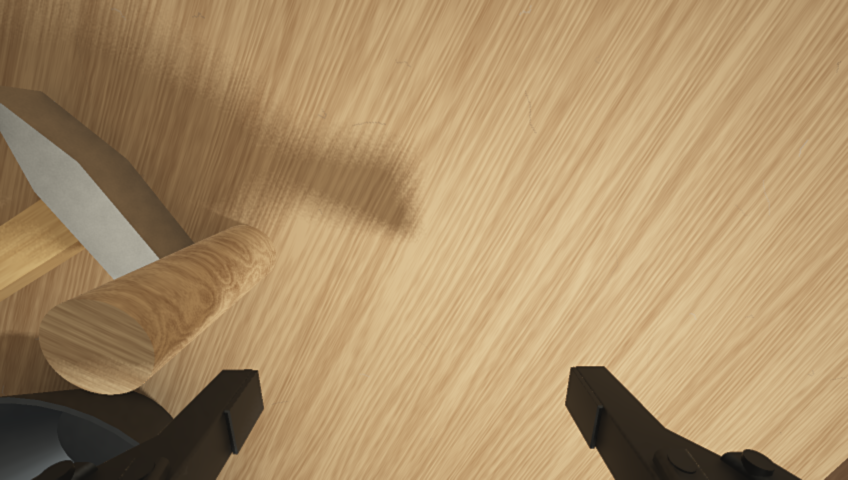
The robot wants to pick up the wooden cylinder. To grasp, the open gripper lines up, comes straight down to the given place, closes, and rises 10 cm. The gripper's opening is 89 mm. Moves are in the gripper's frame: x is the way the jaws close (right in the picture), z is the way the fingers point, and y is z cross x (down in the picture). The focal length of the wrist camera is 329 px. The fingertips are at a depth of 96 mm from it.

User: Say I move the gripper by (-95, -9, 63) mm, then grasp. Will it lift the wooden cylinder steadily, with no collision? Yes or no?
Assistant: Yes

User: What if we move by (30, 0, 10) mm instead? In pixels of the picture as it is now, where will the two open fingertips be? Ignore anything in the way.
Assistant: (372, 364) and (645, 362)

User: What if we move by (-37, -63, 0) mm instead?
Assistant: (64, 162) and (447, 164)

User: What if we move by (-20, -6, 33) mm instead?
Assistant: (246, 313) and (480, 312)

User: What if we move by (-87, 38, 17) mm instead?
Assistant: (54, 444) and (301, 440)
